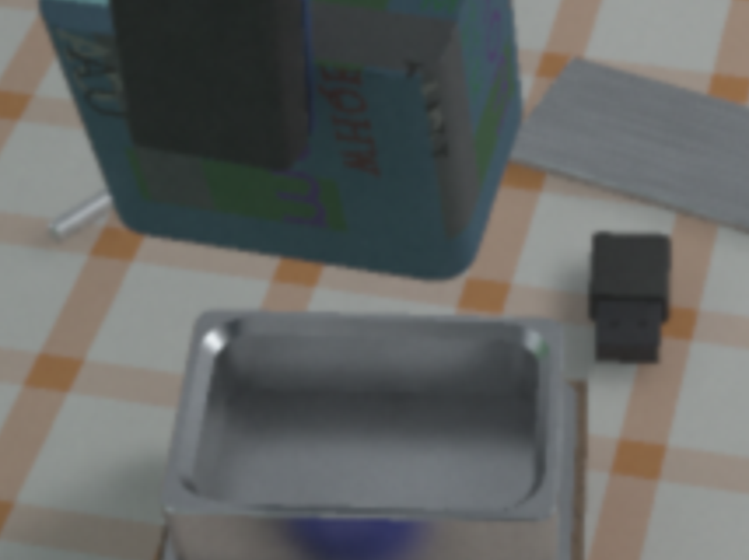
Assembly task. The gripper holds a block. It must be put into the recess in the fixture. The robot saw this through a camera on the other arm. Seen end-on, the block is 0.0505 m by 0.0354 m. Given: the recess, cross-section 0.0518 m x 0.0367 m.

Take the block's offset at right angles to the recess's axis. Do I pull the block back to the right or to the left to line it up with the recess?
right
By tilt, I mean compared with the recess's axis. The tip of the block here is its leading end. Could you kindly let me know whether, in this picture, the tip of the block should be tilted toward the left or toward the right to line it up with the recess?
The tip should be tilted toward the left.
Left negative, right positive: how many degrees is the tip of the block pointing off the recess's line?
4°
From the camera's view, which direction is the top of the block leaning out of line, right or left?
Left
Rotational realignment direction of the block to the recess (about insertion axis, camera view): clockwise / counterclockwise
counterclockwise
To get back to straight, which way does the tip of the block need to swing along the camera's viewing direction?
Toward the camera
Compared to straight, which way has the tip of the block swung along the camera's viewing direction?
Away from the camera
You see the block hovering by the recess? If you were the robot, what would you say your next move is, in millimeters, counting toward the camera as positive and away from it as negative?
+4.8 mm
